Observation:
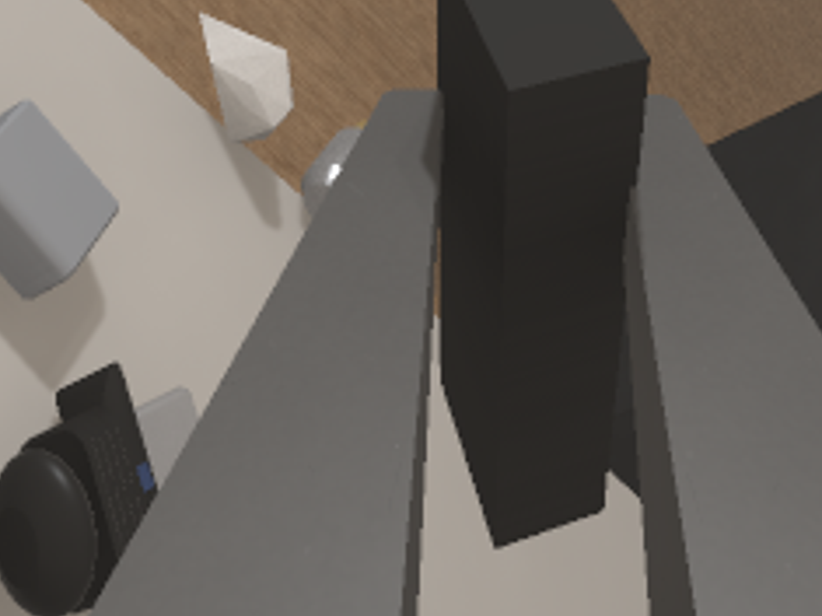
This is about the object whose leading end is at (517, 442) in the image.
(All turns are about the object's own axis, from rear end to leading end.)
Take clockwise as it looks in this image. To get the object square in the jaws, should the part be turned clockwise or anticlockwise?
clockwise
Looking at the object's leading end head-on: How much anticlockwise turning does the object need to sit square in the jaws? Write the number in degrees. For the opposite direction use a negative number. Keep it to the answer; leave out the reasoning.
+20
